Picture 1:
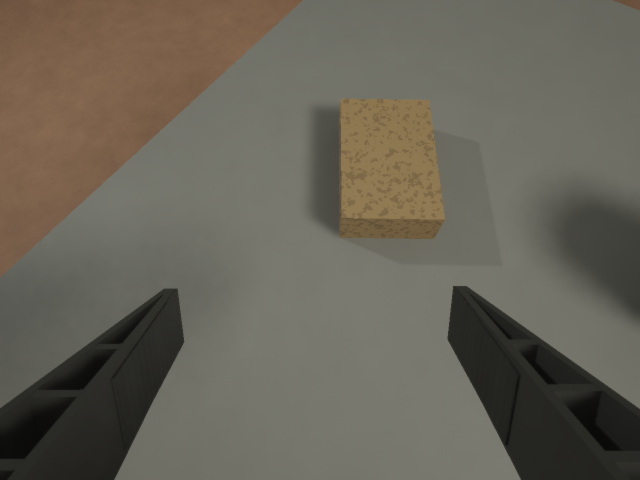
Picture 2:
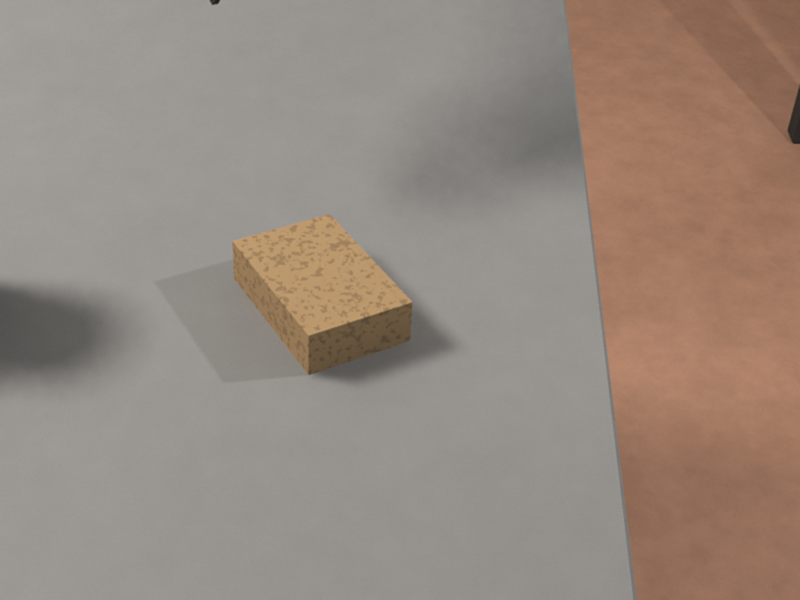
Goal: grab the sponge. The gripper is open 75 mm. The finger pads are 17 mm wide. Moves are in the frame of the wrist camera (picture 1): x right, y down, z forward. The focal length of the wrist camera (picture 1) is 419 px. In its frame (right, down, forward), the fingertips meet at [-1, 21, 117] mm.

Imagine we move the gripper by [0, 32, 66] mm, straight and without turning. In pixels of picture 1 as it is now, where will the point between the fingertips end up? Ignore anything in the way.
[316, 361]

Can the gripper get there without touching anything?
Yes
